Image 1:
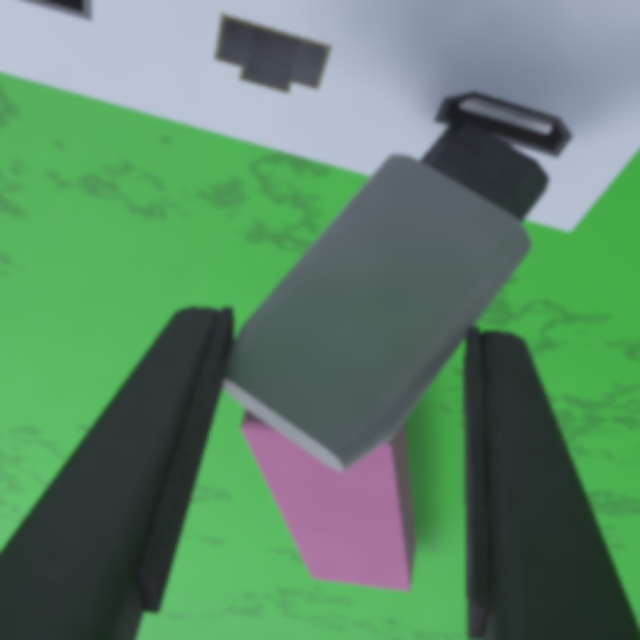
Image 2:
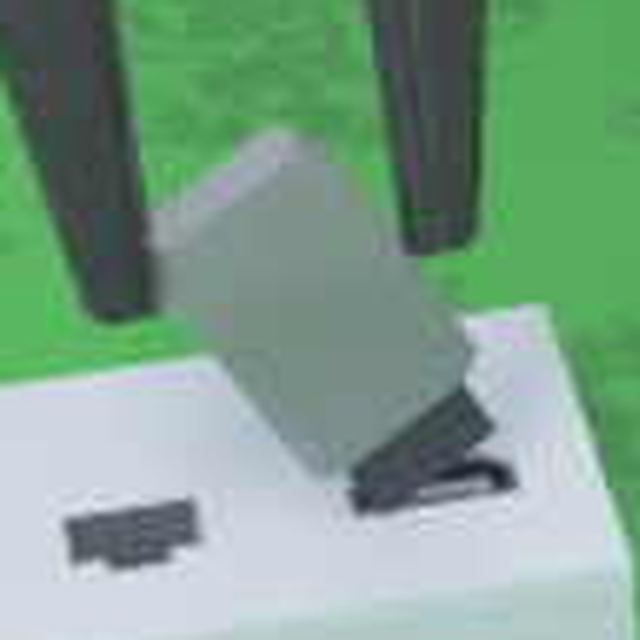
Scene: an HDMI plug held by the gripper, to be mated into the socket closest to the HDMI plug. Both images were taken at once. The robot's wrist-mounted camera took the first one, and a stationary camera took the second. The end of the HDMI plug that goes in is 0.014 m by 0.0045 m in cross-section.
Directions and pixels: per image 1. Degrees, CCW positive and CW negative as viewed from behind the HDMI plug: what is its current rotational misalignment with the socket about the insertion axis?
13°
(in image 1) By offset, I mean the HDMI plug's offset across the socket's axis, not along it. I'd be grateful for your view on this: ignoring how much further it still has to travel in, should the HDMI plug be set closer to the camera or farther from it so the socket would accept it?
closer
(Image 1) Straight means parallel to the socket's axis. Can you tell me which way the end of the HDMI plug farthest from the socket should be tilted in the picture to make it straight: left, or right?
Right
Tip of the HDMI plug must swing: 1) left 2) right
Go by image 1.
1
